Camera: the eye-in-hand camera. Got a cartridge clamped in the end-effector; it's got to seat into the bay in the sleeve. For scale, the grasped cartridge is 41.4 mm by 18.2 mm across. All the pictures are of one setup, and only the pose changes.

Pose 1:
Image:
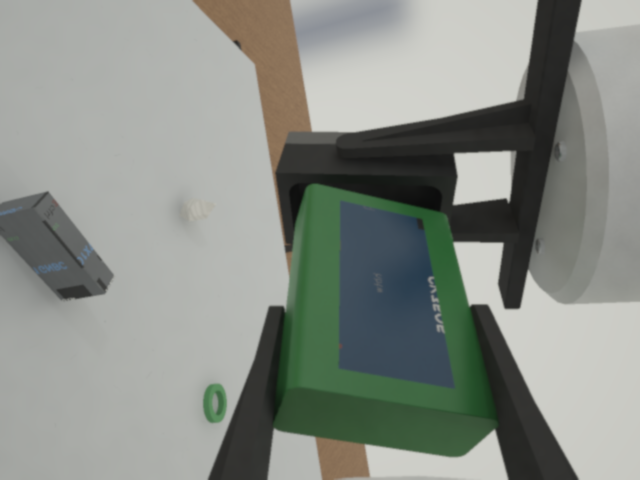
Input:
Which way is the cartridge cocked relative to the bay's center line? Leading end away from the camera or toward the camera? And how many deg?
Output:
0°
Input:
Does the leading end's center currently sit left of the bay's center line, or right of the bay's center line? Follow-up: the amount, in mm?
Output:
2.1 mm right

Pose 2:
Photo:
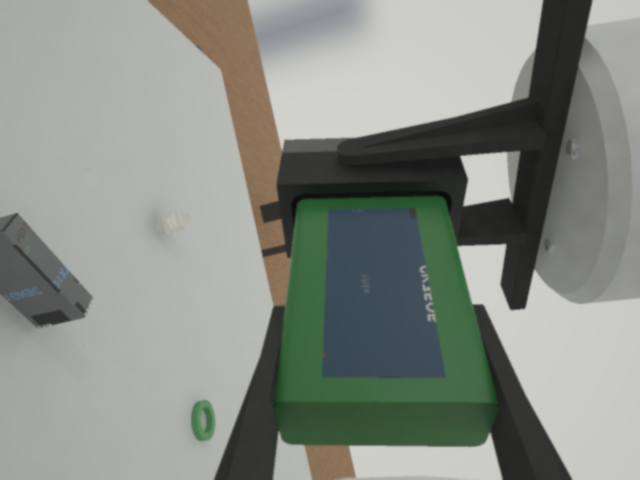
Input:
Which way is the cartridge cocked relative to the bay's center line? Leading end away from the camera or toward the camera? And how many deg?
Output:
0°
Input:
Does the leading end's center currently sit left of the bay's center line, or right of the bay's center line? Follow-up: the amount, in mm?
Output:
0.0 mm

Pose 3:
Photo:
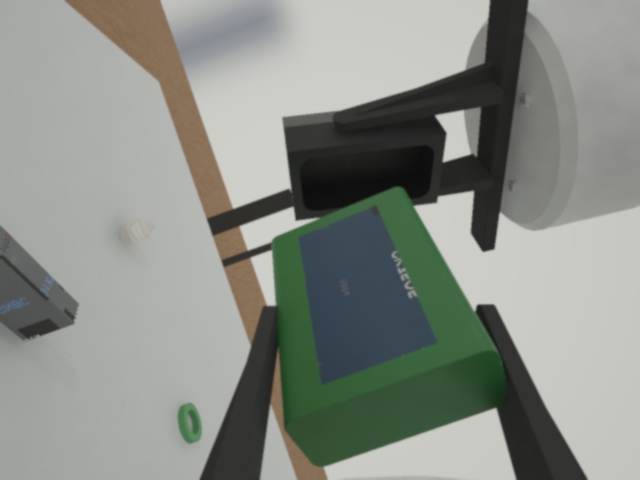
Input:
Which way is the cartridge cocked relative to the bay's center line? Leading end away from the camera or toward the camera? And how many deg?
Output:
7° away
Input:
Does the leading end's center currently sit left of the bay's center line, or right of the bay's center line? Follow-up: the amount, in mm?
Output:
11.8 mm left

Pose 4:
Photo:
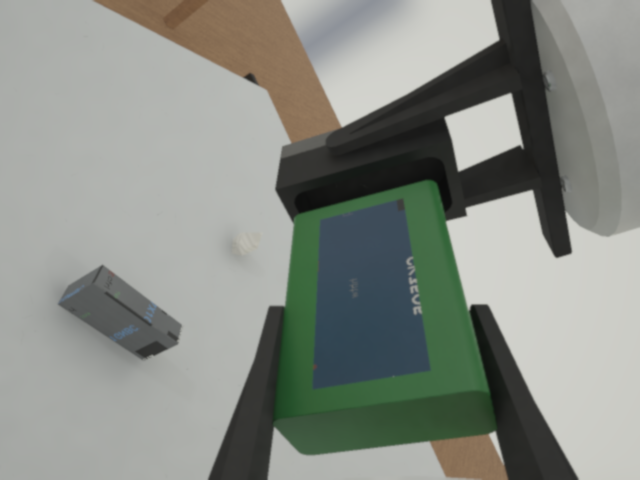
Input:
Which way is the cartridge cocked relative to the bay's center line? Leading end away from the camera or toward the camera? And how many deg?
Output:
0°
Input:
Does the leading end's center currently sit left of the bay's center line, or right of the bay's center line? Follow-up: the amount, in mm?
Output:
1.4 mm left

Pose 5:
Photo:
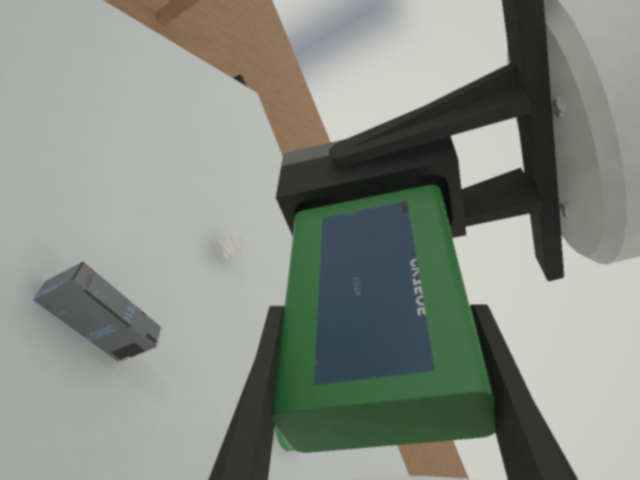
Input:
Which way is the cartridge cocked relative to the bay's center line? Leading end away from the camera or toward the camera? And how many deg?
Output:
0°
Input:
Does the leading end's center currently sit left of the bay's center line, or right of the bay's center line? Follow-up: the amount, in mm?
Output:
1.0 mm left
